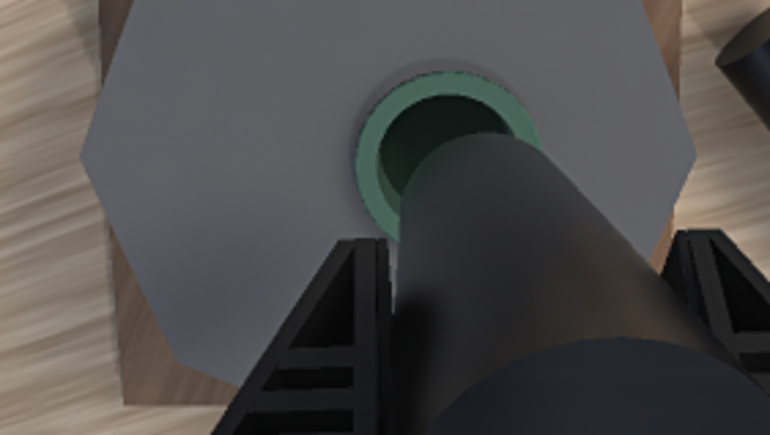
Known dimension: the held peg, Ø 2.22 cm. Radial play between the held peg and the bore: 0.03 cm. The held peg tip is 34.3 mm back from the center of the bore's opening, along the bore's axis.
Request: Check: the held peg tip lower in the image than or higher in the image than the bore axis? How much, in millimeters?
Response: 2.2 mm lower
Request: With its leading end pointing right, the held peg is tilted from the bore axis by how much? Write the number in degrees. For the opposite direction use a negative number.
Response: 0
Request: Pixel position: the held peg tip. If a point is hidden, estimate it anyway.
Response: [486, 218]
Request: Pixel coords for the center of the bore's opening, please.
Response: [449, 166]
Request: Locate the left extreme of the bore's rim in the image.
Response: [376, 165]
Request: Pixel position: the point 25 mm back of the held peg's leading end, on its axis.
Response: [502, 261]
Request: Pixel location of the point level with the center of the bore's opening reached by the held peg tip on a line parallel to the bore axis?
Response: [471, 180]
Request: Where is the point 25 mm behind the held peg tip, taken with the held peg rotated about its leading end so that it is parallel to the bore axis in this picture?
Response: [502, 261]
